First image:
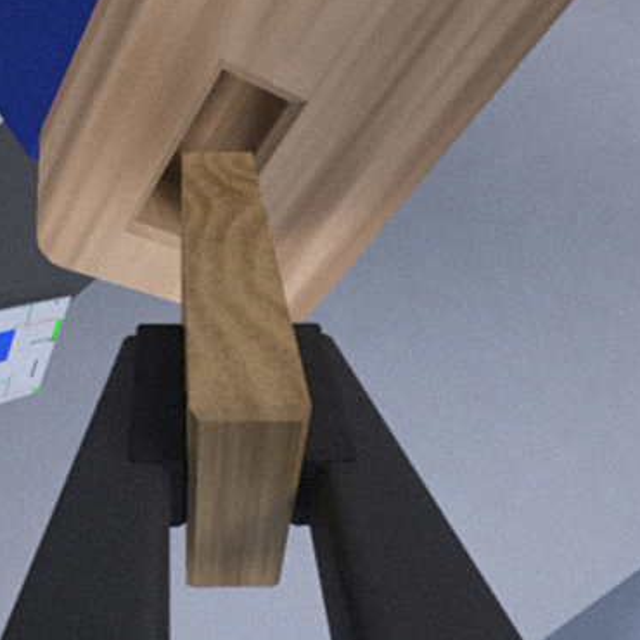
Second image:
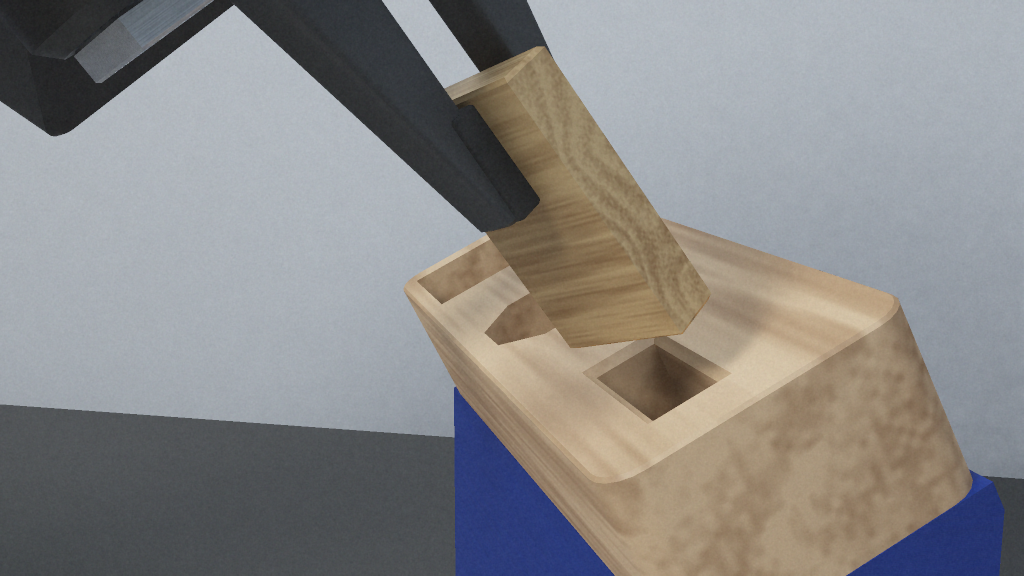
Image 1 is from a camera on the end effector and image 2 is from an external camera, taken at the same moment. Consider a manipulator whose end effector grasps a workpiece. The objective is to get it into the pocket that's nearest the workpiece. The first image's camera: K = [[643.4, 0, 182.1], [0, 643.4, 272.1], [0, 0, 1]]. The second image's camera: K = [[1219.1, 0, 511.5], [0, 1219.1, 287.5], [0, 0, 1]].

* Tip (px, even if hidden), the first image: x=213, y=230
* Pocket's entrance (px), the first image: x=210, y=169
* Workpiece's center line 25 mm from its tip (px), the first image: x=221, y=320
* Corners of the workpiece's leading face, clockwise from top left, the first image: x=186, y=154, x=245, y=154, x=235, y=295, x=185, y=295
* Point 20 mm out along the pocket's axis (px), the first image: x=233, y=230
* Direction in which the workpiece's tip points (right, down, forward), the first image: [-0.01, -0.58, 0.81]
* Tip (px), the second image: x=640, y=325
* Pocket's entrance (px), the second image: x=651, y=373
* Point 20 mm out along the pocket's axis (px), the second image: x=609, y=288
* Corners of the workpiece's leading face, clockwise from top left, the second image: x=603, y=316, x=708, y=300, x=682, y=334, x=577, y=348
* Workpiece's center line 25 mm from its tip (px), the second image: x=569, y=224
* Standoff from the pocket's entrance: 12.3 mm
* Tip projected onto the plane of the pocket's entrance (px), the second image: x=666, y=377
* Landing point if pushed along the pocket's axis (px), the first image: x=201, y=193
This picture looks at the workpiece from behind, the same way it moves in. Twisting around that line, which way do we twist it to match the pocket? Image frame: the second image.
Clockwise.
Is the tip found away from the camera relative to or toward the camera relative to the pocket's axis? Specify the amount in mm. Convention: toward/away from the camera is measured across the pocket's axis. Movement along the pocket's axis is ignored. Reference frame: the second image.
Toward, 5.1 mm
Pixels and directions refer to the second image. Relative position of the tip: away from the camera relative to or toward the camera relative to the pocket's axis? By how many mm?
Toward, 5.1 mm
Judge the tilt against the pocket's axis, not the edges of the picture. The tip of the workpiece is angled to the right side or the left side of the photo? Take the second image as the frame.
It is angled to the right side.
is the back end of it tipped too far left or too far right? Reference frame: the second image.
left
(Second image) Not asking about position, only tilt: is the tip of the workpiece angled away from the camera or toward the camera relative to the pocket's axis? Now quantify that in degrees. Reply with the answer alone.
Away, 2°
